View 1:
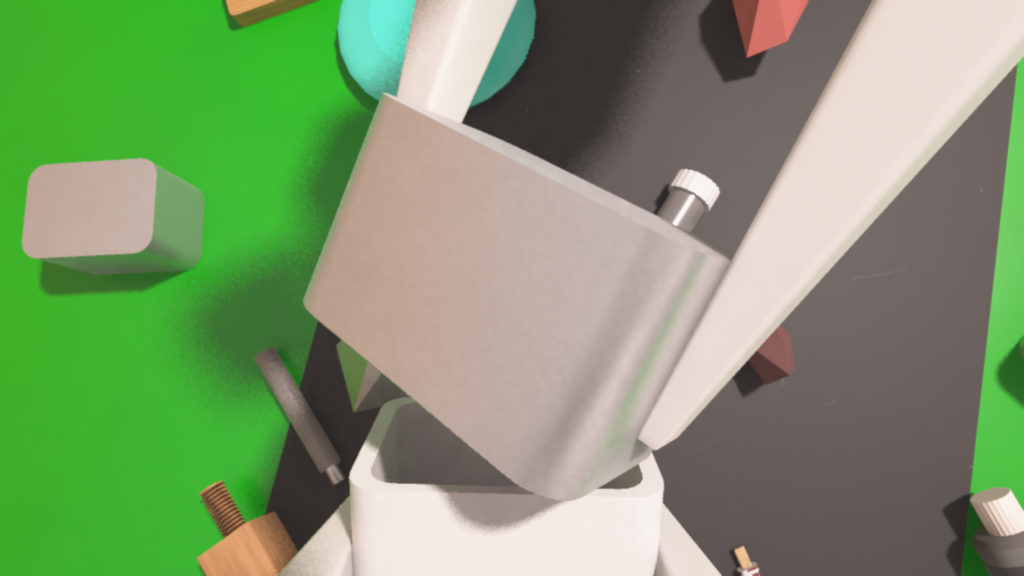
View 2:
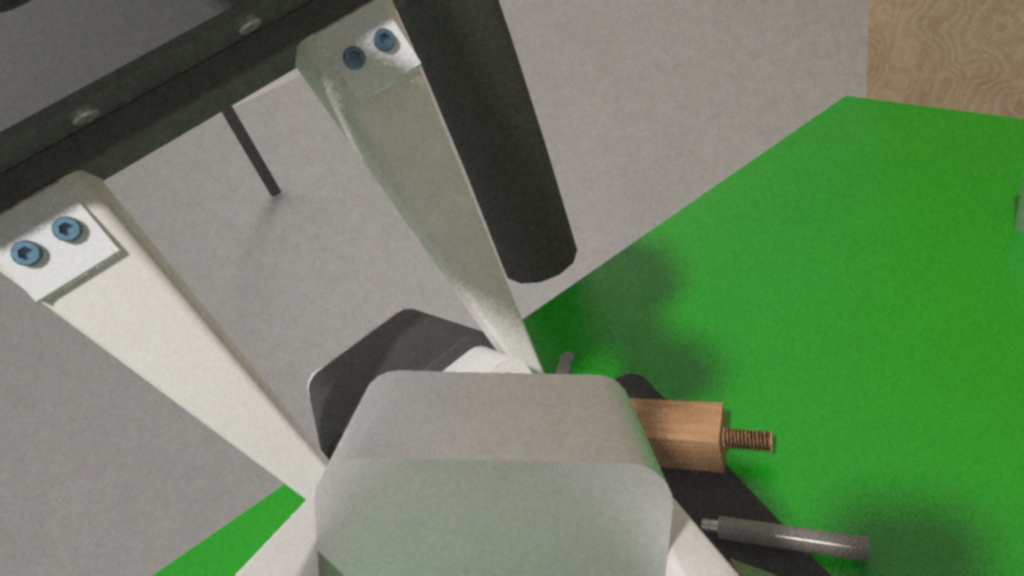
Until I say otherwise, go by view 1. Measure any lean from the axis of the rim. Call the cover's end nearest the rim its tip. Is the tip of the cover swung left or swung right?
It's swung left.
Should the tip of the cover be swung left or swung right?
It should be swung right.
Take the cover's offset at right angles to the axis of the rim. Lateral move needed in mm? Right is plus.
5.0 mm
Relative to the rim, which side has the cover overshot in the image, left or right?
Left
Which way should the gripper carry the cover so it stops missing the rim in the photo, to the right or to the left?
It should carry it to the right.
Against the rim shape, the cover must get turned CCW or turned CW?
CCW
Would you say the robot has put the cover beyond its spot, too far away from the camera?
No
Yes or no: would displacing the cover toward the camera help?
No
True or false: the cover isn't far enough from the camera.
True
